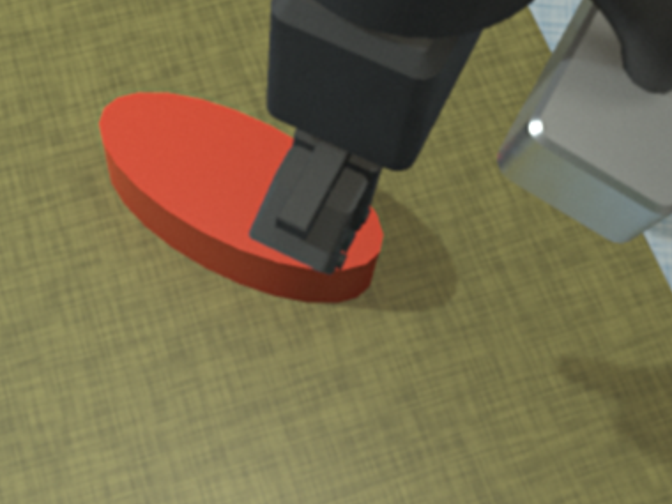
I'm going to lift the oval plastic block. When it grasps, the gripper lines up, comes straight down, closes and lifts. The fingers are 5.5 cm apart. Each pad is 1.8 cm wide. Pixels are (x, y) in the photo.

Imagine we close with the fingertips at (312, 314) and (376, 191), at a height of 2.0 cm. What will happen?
It's held firmly, and lifts cleanly.
